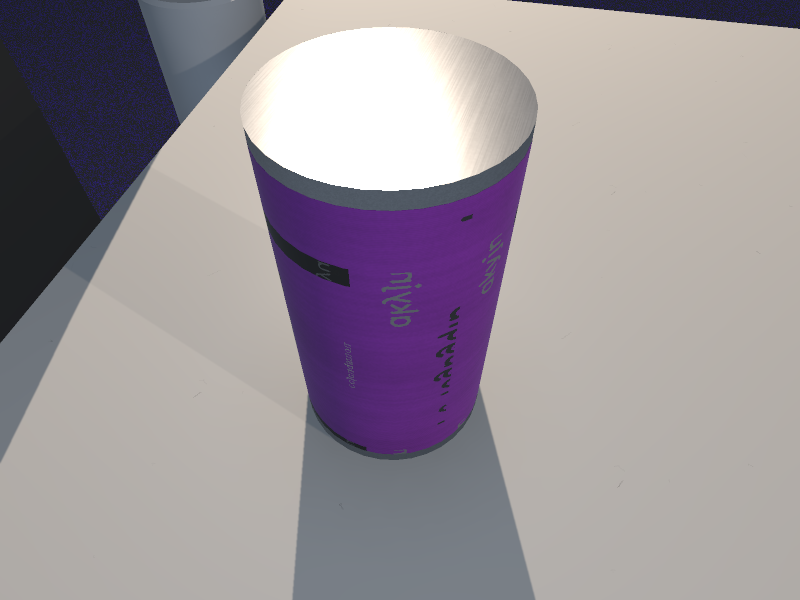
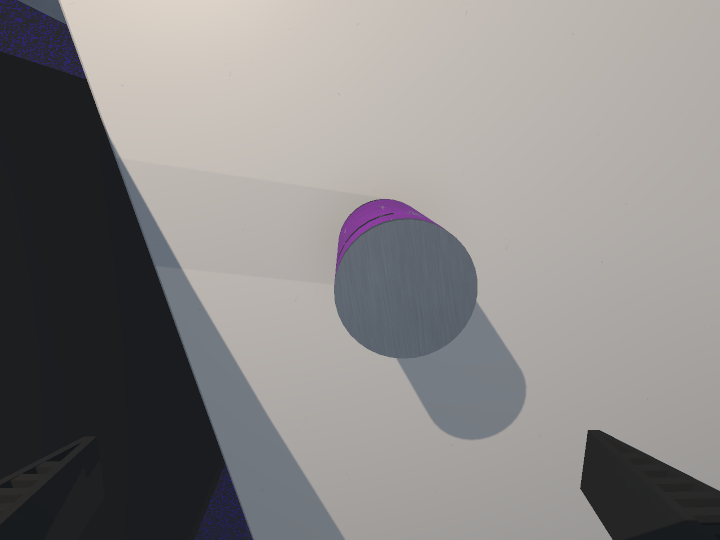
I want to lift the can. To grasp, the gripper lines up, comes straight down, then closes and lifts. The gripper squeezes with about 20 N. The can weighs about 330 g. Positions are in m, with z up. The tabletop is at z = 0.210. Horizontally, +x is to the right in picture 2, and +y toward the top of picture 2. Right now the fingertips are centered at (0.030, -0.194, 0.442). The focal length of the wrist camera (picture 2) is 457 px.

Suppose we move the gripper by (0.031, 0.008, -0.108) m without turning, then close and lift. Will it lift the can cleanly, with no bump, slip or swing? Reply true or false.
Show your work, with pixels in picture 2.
Open fingertips: (293, 295) and (533, 294)
Their height above the table: 0.124 m
Way in: clear.
Between the pads: nothing. They close 0.002 m short of it.
Answer: false

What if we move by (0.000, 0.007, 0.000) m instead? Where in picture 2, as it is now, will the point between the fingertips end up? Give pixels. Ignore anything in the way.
(346, 435)

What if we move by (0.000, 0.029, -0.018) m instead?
(345, 316)

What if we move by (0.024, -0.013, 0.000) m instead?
(449, 509)

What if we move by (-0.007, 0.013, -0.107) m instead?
(330, 286)
